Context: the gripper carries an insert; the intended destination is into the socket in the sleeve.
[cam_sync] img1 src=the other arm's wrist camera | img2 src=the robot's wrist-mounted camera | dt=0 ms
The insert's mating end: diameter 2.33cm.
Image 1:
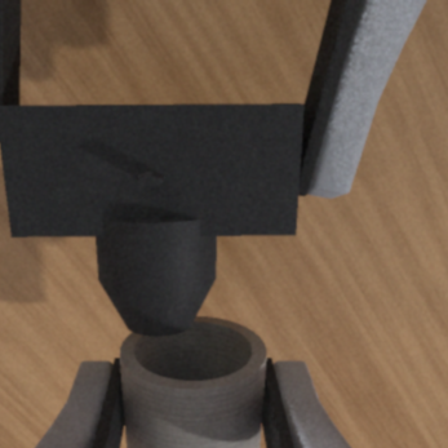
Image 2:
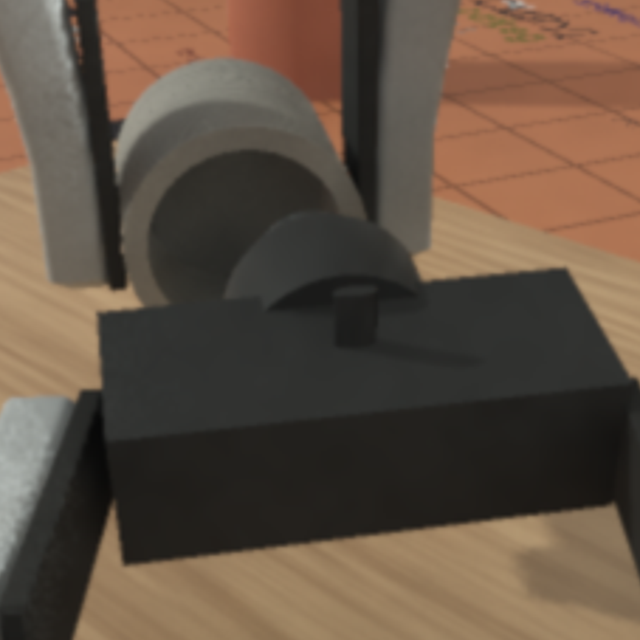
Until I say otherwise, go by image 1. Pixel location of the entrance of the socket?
(193, 348)
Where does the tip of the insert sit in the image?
(159, 325)
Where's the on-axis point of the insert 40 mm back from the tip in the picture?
(152, 113)
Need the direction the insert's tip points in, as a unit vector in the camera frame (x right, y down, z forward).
[0.01, 0.92, 0.40]
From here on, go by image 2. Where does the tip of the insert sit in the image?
(309, 257)
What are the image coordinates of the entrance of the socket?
(247, 245)
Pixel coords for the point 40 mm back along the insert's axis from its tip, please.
(373, 466)
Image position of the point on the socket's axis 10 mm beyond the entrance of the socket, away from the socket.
(256, 277)
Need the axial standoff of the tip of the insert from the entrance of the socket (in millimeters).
5.6 mm
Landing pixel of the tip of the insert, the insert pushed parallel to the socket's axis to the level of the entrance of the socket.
(302, 240)
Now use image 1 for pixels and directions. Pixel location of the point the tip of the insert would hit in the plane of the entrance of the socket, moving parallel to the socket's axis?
(159, 349)
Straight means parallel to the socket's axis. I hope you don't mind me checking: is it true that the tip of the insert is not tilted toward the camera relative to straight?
No
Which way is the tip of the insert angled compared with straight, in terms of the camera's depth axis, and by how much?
Toward the camera, 8.3°
